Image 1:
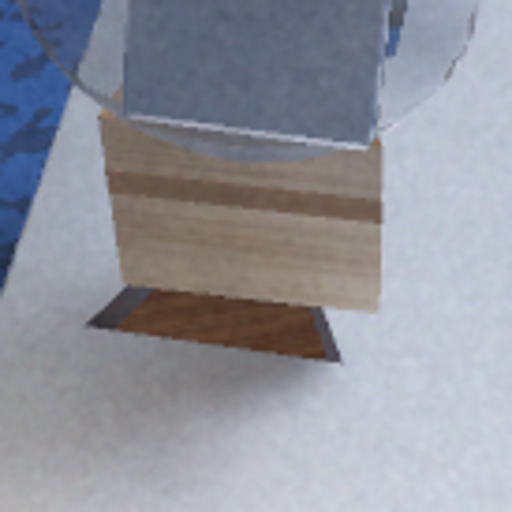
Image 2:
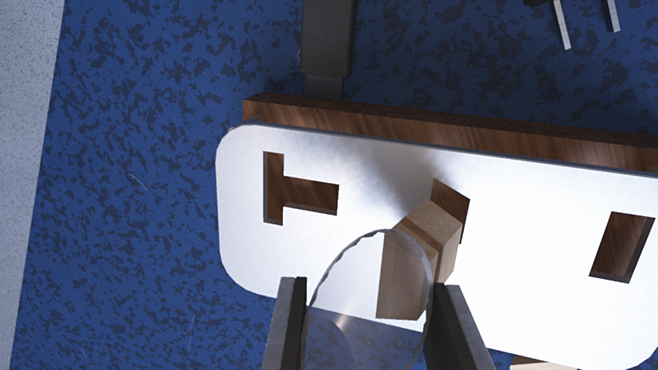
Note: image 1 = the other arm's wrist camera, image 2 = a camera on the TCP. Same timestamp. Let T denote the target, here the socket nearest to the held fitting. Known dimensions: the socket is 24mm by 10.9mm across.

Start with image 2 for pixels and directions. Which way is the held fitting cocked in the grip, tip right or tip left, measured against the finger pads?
Right

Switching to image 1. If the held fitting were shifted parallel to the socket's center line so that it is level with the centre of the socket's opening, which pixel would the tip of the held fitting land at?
(256, 316)

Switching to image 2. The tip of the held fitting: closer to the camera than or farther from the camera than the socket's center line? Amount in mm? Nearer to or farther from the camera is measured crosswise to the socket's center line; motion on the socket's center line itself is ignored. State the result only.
3 mm farther

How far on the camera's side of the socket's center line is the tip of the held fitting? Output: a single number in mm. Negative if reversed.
-3

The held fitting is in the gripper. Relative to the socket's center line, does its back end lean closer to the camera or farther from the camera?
Closer

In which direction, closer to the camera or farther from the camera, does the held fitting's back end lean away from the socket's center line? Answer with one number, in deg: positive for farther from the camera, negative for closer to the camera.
-3

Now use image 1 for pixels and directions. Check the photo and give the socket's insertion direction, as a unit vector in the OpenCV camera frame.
[-0.02, 0.61, 0.79]

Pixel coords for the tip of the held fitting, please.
(259, 251)

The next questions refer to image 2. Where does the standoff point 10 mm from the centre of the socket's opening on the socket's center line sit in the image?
(445, 235)

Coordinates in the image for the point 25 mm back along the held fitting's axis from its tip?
(402, 282)

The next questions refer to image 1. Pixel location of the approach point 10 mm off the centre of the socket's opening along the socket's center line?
(227, 220)

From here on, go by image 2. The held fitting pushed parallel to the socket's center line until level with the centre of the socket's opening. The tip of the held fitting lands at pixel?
(441, 228)

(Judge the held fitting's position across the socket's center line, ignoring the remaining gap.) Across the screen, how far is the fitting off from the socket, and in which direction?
1 mm to the left

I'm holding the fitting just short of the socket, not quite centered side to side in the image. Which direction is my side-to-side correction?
Rightward.

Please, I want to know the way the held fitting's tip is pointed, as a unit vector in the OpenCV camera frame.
[0.56, -0.28, 0.78]

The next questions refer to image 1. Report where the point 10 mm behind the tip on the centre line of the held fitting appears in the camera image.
(256, 190)

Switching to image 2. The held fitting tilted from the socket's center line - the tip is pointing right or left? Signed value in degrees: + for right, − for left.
18

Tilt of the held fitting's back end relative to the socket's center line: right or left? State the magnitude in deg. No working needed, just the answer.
18° left

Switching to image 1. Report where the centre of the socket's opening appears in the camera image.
(224, 305)

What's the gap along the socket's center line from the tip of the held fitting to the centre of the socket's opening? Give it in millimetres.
8 mm

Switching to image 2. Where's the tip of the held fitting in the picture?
(441, 240)

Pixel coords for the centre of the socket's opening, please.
(446, 219)

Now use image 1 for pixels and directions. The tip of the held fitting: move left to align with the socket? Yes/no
Yes

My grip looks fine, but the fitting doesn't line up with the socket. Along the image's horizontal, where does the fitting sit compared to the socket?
To the right of it.

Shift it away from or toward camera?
Away
